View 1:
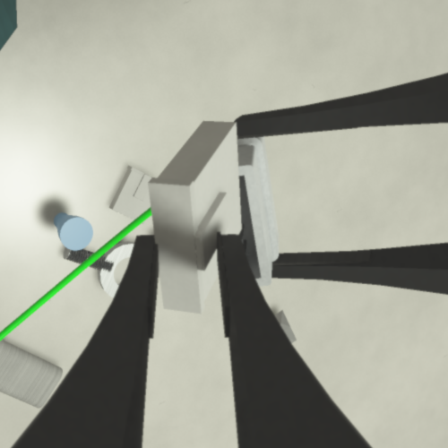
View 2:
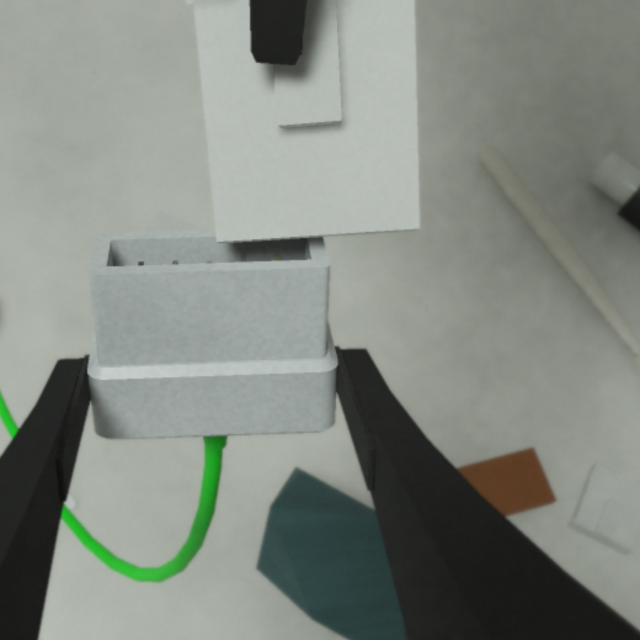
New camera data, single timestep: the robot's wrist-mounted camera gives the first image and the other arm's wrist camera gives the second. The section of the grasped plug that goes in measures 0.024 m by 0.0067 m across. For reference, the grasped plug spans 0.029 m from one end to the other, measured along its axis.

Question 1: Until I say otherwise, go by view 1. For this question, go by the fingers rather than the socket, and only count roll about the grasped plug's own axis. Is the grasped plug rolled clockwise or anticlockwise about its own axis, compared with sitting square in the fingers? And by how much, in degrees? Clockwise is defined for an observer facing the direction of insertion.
Anticlockwise, 5 degrees

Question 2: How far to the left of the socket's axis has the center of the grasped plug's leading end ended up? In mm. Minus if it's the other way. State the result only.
4.7

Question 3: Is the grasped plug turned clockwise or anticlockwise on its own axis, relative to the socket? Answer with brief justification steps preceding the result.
Across its leading end, its midline runs from (207, 174) to (239, 177)
Matched to the socket, that would run from (208, 176) to (239, 175)
So it's rolled about 7° clockwise
=> Clockwise

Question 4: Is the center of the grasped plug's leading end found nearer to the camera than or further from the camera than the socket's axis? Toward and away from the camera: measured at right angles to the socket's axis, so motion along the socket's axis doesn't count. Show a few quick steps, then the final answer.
View 1: leading end at (223, 176), socket at (236, 230)
View 2: leading end at (317, 231), socket at (208, 249)
Let g be the gap along the axis, d the offset away from view 1's camera, and s the offset to the right in view 1
s ≈ -4.7 mm
In view 1 it looks -10.6 mm out along the axis: 0.43 g + 0.9 d + 0.03 s = -10.6
In view 2 it looks 1.8 mm out along the axis: 0.9 g + 0.14 d - 0.42 s = 1.8
Solving: g = 1.7 mm, d = -12.5 mm
=> Nearer

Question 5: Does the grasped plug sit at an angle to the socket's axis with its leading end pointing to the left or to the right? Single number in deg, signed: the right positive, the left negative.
10

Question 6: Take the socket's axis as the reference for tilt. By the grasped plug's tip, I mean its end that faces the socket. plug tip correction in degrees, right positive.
-10

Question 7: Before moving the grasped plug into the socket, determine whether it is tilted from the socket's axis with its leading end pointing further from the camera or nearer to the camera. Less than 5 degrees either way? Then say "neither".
Nearer
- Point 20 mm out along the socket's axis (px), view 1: (229, 275)
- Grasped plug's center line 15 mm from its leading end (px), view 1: (201, 211)
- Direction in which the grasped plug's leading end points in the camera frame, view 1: [0.32, -0.50, 0.80]
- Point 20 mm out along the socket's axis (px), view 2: (203, 87)
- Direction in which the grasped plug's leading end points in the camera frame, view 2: [0.09, 0.94, 0.34]
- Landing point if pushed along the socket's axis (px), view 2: (316, 244)
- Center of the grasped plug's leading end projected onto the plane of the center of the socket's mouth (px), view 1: (224, 172)
